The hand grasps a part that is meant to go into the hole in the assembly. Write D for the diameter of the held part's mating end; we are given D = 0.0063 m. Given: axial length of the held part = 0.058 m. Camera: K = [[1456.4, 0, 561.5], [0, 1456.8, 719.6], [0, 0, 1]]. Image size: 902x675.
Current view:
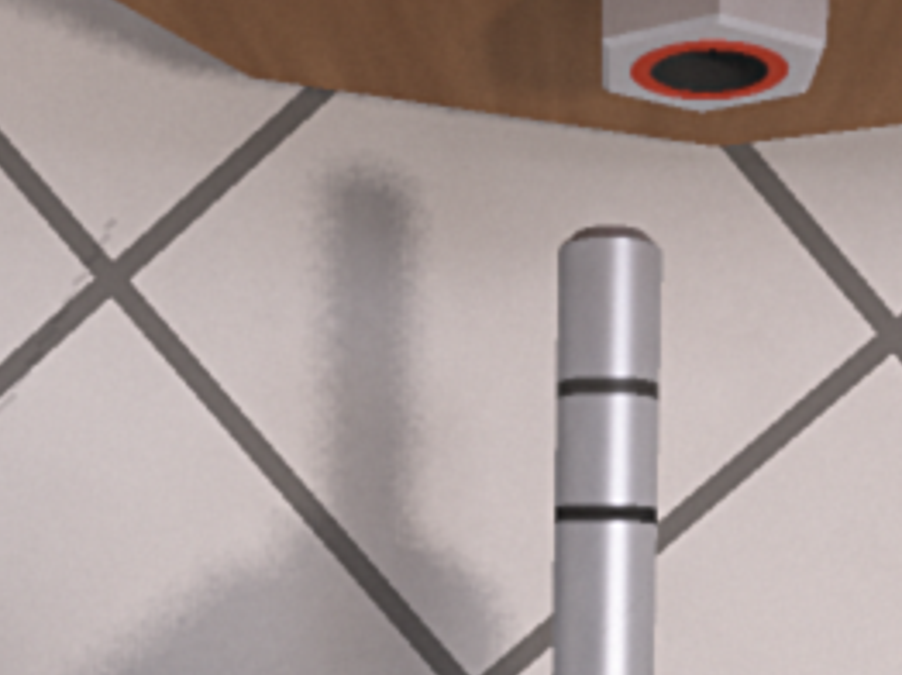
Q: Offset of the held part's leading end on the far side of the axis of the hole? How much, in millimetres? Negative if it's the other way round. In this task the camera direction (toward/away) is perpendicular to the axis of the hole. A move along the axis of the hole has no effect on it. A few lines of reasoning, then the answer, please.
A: Tip at [610, 235], hole at [709, 71]
Gap along the axis ≈ 9.0 mm
Pushed straight in, it lands at [613, 82]
Its miss has a component of 11.2 px to the far side
Scale that way ≈ 6.22 px/mm
Offset = 11.2 / 6.22 = 1.8 mm
Answer: 1.8
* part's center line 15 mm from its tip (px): [606, 483]
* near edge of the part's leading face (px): [609, 225]
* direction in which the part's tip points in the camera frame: [0.02, -1.00, -0.07]
